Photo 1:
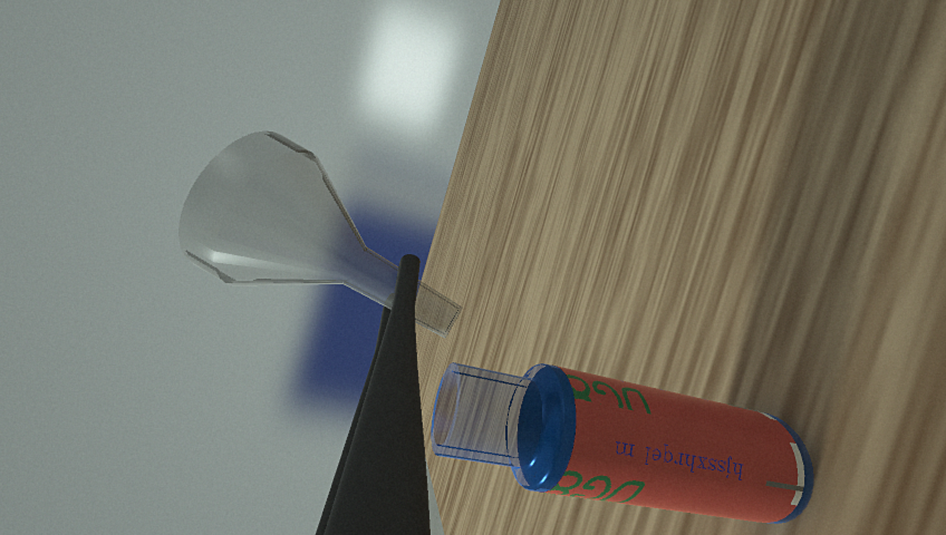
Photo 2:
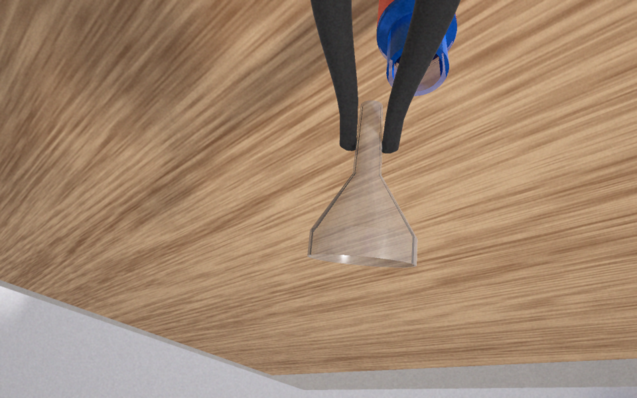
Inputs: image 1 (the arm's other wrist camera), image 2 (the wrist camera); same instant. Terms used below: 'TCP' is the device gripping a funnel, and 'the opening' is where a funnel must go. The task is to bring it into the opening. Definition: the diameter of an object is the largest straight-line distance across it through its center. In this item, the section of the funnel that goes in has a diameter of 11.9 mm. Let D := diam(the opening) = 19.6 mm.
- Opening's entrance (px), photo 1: (444,407)
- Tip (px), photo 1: (454,322)
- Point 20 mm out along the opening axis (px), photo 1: (371,394)
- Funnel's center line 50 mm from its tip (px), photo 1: (296,231)
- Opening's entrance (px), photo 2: (417,71)
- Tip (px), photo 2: (371,105)
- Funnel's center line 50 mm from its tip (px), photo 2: (363,219)
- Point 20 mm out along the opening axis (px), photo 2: (418,103)
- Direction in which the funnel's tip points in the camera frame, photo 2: [0.10, -0.97, 0.24]
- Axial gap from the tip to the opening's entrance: 0.0036 m
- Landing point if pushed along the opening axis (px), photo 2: (372,100)
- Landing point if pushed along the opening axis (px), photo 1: (466,325)
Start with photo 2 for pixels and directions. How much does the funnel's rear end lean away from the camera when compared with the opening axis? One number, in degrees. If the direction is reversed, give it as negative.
23
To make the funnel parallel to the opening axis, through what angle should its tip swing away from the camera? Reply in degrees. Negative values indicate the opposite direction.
23
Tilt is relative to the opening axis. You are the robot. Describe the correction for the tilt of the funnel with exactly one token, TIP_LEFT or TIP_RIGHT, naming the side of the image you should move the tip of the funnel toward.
TIP_LEFT
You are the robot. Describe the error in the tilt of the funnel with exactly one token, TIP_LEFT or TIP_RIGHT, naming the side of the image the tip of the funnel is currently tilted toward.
TIP_RIGHT
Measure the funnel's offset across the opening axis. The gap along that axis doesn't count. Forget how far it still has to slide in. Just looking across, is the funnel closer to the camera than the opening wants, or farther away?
farther away
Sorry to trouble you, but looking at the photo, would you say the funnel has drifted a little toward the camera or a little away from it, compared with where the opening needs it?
away
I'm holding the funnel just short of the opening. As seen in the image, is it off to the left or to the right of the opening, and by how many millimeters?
To the left, 18.1 mm
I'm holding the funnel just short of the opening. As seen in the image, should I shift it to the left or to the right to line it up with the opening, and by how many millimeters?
To the right, 18.1 mm
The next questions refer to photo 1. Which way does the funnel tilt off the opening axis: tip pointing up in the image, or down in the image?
Down
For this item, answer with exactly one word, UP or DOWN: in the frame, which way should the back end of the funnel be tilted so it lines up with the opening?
DOWN
